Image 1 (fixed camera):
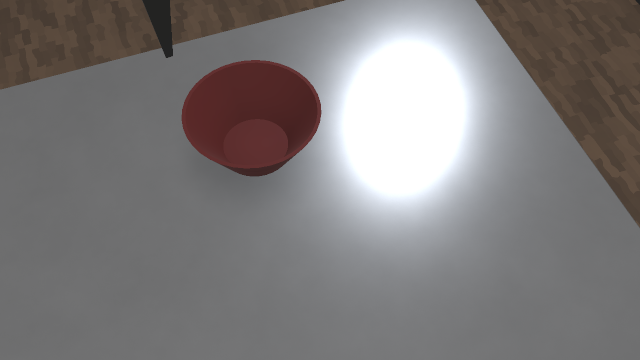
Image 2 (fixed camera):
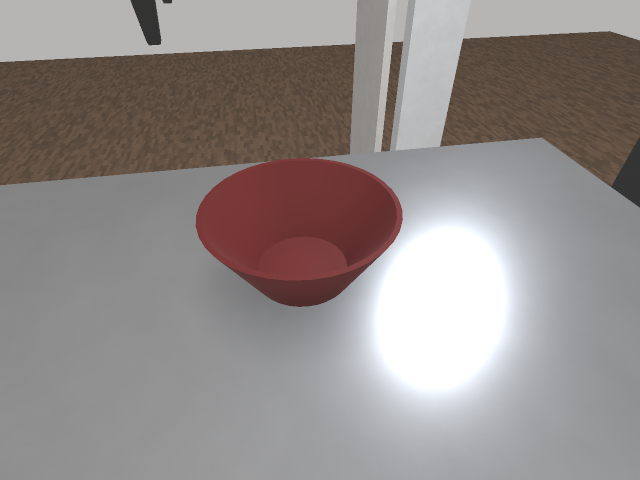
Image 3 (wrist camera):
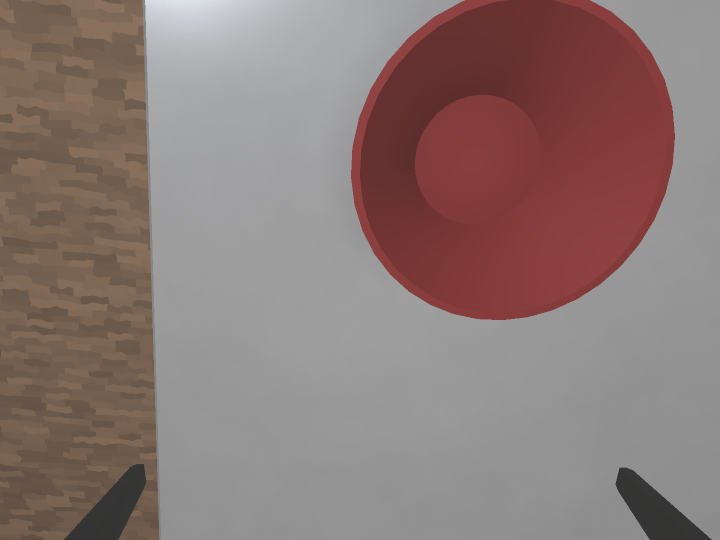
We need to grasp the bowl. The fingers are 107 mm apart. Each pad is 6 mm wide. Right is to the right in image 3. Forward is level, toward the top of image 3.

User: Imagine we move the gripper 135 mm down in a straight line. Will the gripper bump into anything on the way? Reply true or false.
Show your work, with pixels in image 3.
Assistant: Path of the gripper's tip: (385, 474) to (364, 282)
Height above the table: 151 mm to 16 mm
After 98 mm, a finger hits the bowl at (494, 311).
Answer: true
